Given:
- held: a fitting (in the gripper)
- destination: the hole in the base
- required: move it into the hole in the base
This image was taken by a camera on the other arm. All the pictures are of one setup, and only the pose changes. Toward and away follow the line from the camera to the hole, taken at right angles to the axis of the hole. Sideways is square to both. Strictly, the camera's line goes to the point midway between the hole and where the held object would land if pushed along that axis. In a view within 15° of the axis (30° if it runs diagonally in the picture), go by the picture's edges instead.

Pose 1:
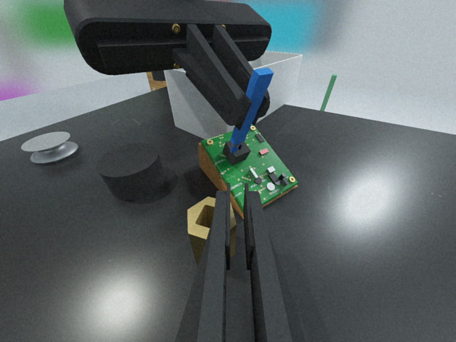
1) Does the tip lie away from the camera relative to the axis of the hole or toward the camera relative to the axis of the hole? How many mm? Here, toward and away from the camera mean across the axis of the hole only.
Toward, 7 mm
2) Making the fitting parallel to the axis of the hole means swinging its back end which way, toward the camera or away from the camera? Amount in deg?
Toward, 1.3 deg
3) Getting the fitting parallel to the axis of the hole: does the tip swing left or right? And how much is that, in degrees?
Left, 1.8 deg
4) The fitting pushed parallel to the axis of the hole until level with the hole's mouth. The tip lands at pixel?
(233, 151)

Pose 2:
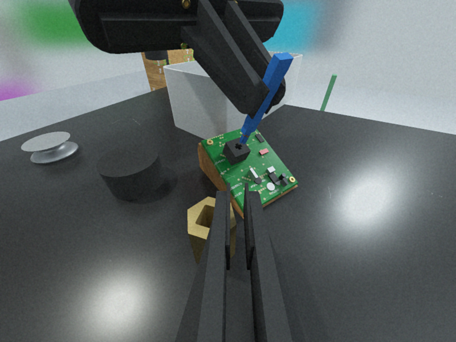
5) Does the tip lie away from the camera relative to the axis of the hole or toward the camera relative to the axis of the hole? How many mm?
Toward, 1 mm
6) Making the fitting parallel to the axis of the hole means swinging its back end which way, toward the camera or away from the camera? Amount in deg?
0.0 deg
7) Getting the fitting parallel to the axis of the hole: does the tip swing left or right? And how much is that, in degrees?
0.0 deg
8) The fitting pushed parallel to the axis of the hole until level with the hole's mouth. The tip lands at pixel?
(239, 148)

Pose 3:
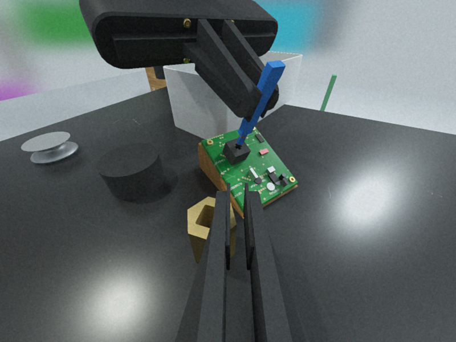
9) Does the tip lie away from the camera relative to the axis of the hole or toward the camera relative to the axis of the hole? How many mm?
Away, 2 mm
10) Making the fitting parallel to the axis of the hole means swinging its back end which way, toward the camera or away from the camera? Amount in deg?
Toward, 0.1 deg
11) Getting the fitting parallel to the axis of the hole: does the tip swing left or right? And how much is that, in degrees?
Right, 0.1 deg
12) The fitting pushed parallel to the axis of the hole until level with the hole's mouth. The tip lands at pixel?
(238, 144)

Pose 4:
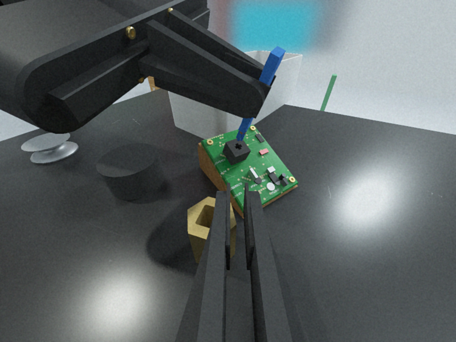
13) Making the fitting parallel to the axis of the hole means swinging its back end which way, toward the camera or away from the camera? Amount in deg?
0.0 deg
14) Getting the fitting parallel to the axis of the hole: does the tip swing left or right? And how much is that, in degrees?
0.0 deg
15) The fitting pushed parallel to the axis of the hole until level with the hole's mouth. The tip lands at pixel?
(236, 145)

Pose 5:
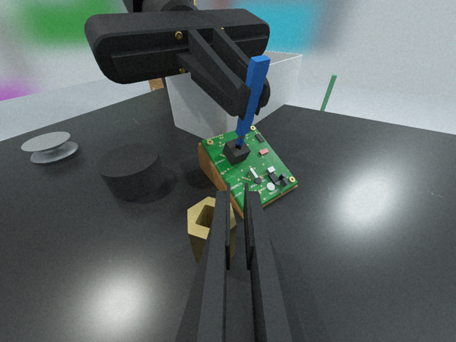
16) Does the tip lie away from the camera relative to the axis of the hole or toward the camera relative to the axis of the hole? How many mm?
Away, 1 mm
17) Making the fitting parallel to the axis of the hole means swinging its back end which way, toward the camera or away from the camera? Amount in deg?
Toward, 0.8 deg
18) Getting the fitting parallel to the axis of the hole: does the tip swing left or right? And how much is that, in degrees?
Left, 7.5 deg
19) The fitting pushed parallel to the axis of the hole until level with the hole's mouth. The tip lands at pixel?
(238, 145)

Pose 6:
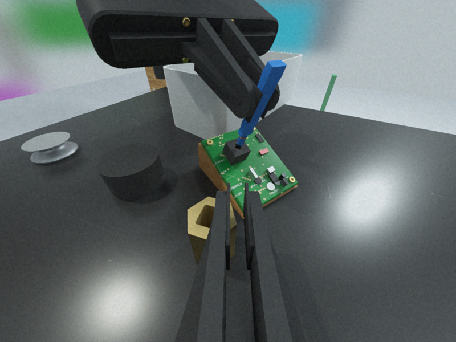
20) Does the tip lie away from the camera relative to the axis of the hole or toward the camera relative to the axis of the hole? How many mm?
0 mm
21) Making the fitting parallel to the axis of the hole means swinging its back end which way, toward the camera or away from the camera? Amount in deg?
0.0 deg
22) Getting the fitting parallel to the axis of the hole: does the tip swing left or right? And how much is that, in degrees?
0.0 deg
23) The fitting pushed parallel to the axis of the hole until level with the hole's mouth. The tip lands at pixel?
(238, 146)

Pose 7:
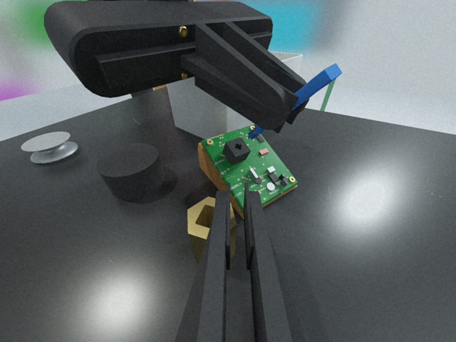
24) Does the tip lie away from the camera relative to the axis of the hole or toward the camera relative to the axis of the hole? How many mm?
Toward, 3 mm
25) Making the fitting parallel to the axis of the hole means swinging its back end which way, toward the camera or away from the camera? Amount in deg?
Away, 10.2 deg
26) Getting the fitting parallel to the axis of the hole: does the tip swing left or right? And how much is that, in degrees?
Right, 14.5 deg
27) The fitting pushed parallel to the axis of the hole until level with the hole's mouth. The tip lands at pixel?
(242, 151)
